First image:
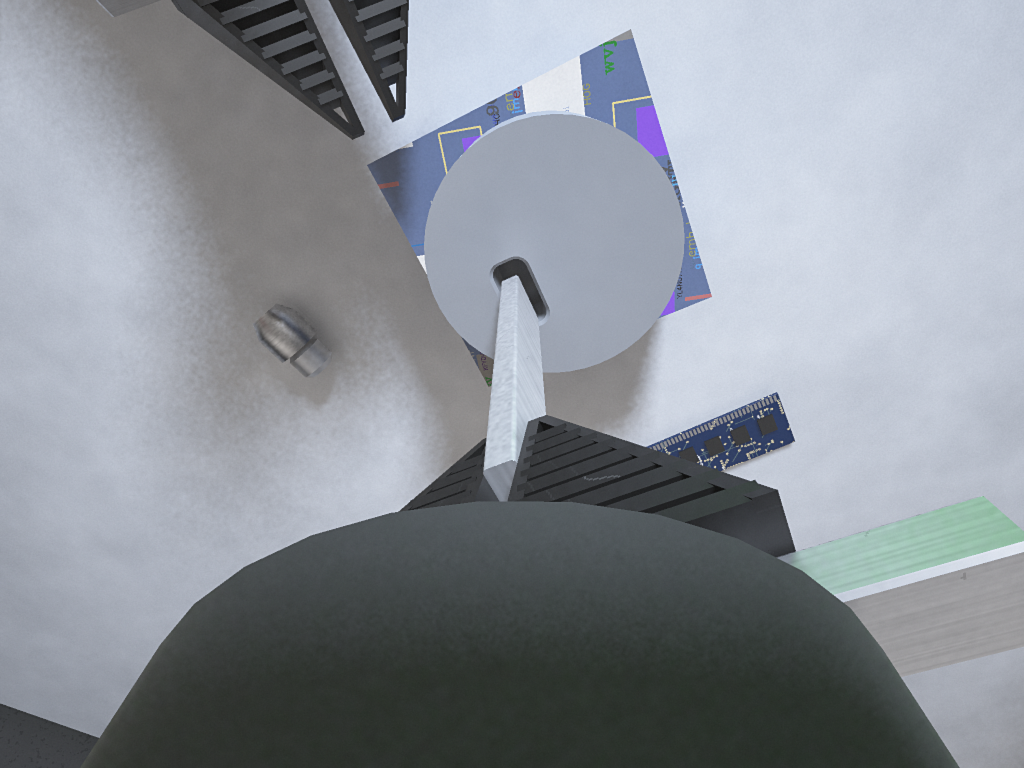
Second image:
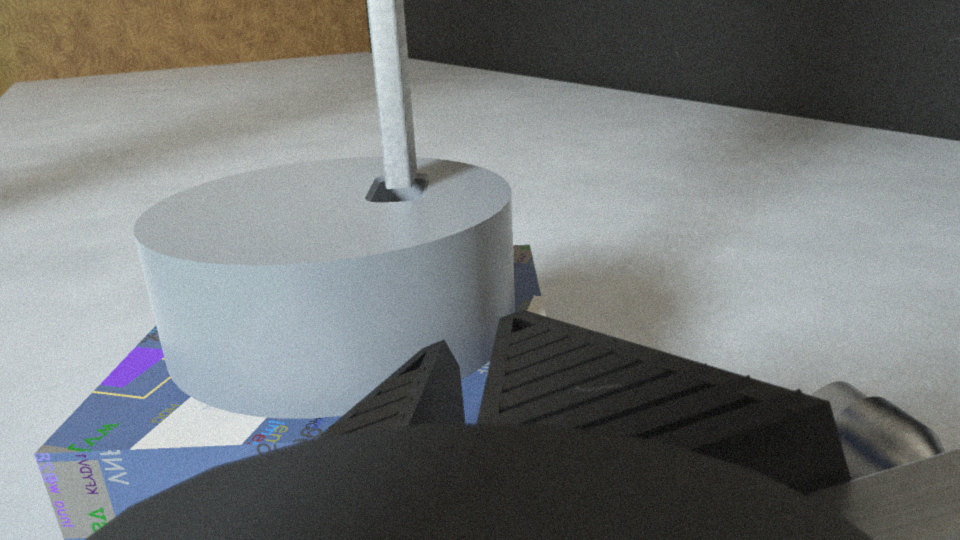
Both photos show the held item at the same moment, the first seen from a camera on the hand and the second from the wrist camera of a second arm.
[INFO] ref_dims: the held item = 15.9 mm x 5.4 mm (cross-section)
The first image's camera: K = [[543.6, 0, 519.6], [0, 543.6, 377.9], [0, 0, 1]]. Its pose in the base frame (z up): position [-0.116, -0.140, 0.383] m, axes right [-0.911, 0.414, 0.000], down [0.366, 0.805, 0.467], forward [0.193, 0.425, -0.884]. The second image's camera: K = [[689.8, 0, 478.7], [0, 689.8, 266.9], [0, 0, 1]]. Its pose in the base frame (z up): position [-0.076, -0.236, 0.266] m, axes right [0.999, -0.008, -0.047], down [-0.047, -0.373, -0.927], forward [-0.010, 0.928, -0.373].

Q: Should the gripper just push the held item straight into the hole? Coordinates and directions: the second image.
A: Yes. It's lined up and straight, so slide it straight in.

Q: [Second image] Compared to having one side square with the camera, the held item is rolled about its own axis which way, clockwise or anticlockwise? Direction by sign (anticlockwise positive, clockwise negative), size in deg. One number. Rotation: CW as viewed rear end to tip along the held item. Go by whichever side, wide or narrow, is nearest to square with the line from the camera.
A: -7
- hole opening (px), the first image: [520, 295]
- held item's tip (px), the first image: [520, 301]
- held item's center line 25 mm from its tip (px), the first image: [520, 335]
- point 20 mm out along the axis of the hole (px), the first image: [520, 319]
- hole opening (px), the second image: [399, 186]
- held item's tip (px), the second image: [402, 178]
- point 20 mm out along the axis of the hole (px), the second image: [390, 91]
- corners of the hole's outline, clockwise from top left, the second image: [380, 175], [426, 173], [420, 199], [367, 201]
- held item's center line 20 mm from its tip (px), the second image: [393, 83]
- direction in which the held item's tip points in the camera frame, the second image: [0.05, 0.93, 0.37]
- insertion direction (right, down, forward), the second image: [0.05, 0.93, 0.37]
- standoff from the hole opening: 1 mm
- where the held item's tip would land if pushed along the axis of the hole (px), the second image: [402, 184]
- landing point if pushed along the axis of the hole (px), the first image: [520, 300]
